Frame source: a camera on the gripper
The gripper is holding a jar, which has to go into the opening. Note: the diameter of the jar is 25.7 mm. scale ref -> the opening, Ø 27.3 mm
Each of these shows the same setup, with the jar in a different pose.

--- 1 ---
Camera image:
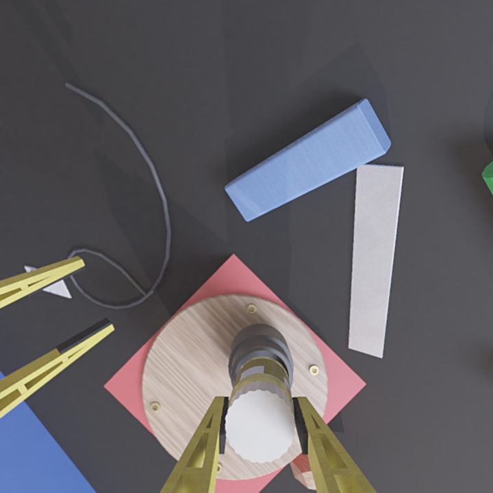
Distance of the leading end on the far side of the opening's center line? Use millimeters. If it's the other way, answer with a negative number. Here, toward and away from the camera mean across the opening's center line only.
1
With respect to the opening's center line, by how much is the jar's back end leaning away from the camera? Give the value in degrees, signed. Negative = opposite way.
-6
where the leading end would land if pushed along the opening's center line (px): (262, 378)

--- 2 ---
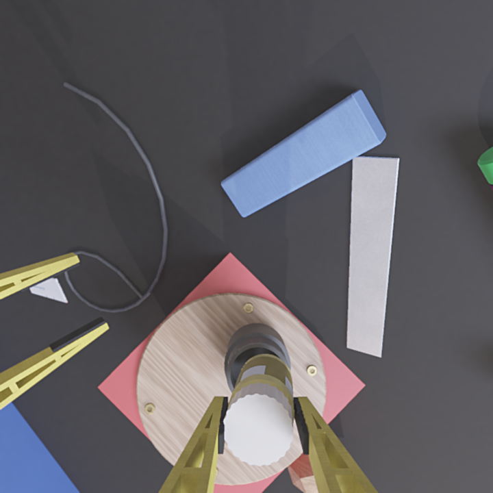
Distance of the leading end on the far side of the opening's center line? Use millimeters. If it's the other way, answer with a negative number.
2
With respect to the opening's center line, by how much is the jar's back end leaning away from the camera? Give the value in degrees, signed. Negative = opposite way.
-2
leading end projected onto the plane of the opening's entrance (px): (265, 378)

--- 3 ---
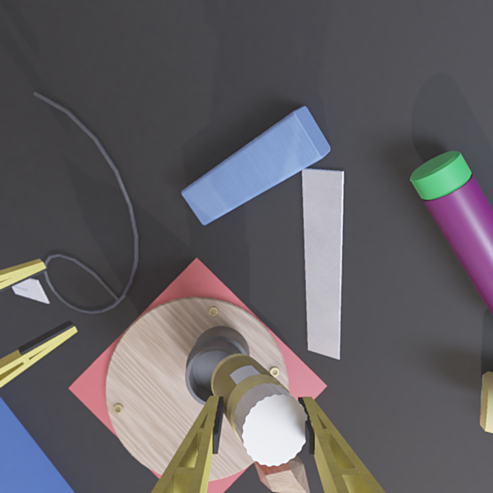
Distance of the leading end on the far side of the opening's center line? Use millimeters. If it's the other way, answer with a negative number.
-4
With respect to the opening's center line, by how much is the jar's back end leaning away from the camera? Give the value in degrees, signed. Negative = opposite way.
-3
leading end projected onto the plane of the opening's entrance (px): (237, 372)

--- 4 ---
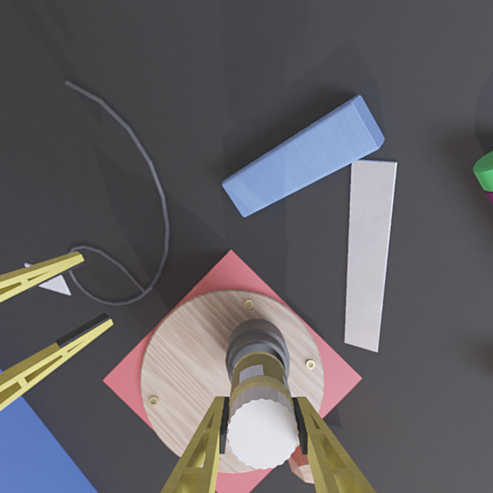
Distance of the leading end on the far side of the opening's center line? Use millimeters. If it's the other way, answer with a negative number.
0
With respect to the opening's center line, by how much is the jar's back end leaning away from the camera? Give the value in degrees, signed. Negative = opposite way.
0
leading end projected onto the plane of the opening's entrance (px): (258, 370)
